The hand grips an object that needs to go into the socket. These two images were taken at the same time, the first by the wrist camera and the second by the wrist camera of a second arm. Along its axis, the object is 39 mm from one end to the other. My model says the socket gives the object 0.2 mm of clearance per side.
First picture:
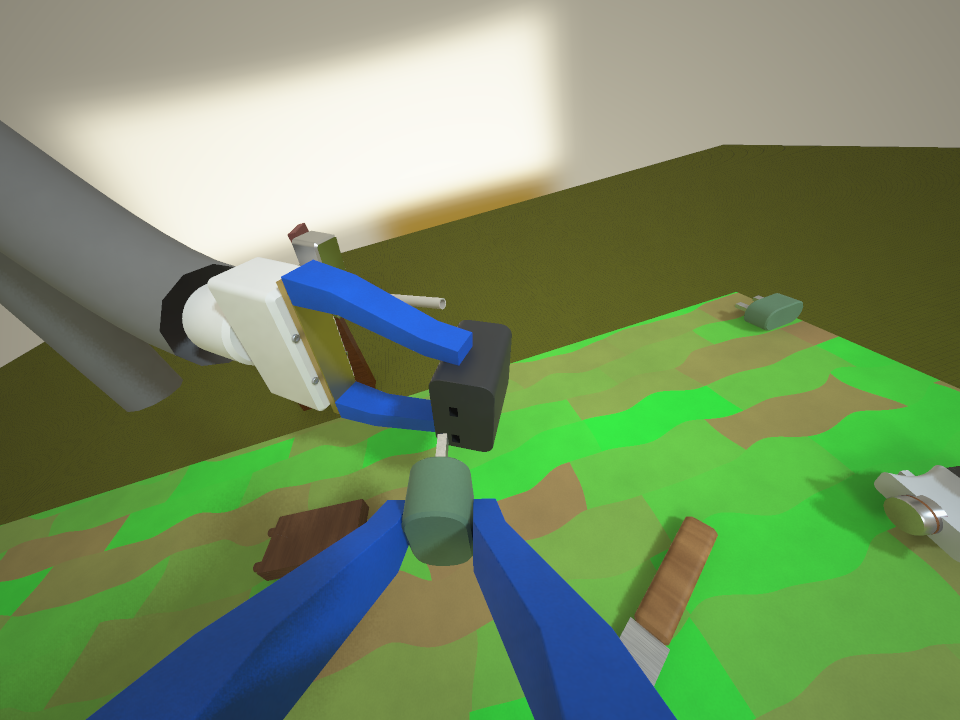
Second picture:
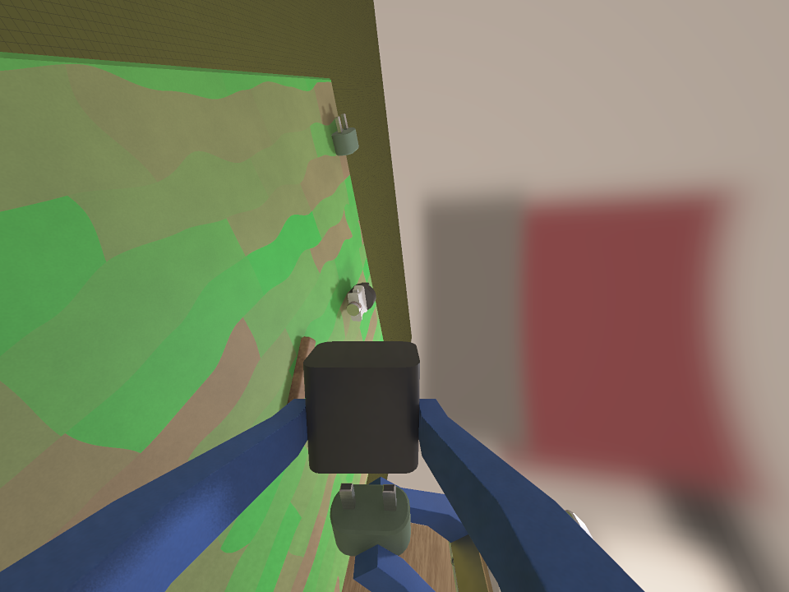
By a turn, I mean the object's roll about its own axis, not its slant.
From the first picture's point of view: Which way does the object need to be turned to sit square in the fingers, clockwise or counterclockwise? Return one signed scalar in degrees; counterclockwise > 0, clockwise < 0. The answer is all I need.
-4
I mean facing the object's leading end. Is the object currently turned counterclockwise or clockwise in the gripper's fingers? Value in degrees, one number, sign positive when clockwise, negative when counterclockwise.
+4
